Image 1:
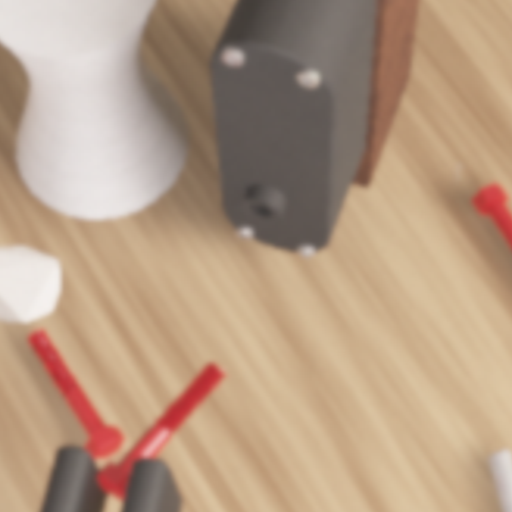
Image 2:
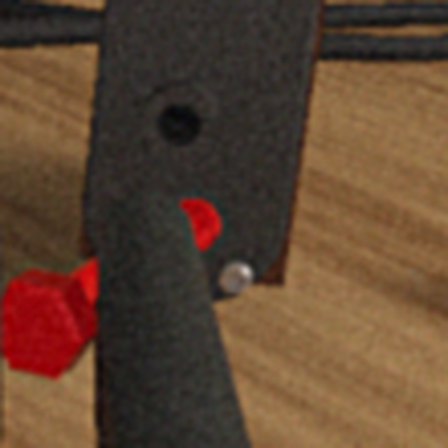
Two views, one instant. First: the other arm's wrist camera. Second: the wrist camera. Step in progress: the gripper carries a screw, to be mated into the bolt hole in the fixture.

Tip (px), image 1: (217, 369)
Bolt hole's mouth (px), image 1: (261, 210)
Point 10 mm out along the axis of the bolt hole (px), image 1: (246, 249)
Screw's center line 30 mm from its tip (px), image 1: (121, 475)
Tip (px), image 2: (196, 222)
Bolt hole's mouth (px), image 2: (179, 124)
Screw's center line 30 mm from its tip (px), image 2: (53, 317)
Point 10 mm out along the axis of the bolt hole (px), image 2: (173, 151)
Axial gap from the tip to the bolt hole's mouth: 39.4 mm
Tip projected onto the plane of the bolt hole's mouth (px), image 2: (217, 102)
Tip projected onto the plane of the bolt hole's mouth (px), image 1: (279, 208)

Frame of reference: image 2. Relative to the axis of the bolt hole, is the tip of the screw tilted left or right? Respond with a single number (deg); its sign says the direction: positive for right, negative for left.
20

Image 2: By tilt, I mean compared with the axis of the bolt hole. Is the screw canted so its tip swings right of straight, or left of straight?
Right

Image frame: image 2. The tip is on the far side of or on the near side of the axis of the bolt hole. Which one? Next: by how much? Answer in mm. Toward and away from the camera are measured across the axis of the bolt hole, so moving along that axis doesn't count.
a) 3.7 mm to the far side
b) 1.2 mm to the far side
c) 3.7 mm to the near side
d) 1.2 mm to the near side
c

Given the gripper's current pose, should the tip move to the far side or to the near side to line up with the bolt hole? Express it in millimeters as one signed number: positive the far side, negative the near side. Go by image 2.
3.7

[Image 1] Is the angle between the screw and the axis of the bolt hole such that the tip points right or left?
Right

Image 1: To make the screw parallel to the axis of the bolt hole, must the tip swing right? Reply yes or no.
No
